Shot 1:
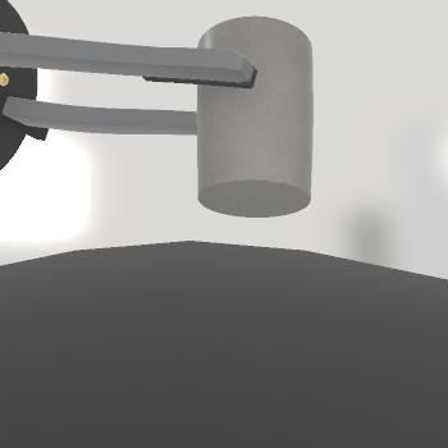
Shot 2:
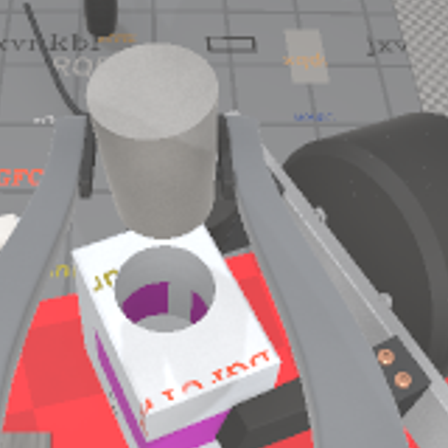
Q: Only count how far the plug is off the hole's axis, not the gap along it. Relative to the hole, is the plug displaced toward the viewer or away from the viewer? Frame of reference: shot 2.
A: Away from the viewer
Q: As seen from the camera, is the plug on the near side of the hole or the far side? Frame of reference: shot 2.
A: far
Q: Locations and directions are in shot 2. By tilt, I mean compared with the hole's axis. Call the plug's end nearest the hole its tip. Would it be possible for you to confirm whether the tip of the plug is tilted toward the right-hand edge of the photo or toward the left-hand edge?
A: It is tilted toward the right-hand edge.
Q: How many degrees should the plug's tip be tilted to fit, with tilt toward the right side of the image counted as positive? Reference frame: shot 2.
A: -4°
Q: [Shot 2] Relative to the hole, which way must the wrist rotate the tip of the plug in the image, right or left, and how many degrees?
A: Left, 4 degrees
